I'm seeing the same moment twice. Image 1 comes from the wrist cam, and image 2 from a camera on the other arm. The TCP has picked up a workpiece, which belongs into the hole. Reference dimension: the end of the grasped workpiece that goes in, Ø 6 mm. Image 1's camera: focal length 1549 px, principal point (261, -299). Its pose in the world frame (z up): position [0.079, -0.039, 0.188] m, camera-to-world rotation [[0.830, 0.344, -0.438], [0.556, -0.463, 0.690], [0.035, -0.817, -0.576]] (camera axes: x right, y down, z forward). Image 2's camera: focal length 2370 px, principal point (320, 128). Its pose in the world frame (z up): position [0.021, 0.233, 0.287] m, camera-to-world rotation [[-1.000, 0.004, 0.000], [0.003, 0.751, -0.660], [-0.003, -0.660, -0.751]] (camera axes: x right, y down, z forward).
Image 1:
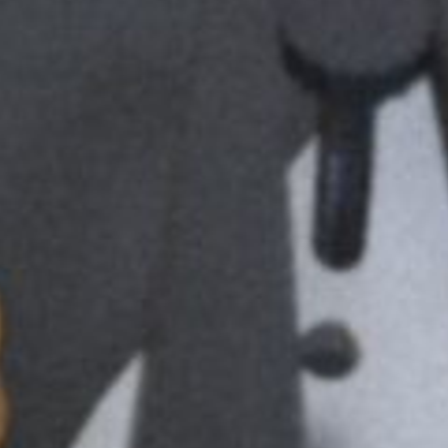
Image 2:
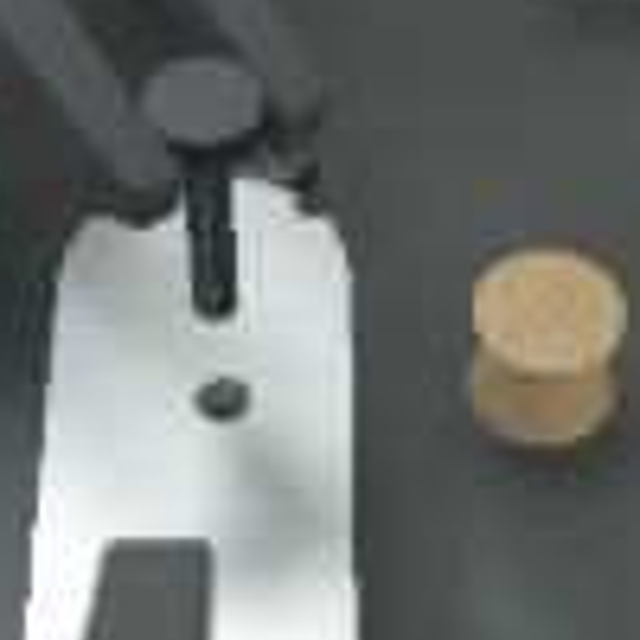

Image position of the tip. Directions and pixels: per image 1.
(338, 248)
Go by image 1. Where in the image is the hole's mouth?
(328, 348)
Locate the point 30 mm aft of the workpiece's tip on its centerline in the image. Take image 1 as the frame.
(352, 62)
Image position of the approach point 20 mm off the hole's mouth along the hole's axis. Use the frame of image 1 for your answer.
(340, 239)
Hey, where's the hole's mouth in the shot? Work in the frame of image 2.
(222, 398)
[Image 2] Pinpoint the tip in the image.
(215, 305)
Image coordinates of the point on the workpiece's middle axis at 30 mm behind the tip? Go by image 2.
(205, 141)
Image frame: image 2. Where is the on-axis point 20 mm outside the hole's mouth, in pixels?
(217, 307)
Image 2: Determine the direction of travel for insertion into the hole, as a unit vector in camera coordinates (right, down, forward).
[0.00, 0.66, 0.75]
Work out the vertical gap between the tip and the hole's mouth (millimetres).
19.4 mm
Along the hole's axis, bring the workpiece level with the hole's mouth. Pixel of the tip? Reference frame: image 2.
(220, 393)
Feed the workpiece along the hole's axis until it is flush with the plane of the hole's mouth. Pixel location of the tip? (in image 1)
(327, 354)
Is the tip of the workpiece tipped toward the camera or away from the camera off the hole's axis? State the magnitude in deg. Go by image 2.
Toward, 3°
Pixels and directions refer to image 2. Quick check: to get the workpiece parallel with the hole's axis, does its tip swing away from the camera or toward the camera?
Away
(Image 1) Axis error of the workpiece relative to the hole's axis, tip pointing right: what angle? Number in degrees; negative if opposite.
1
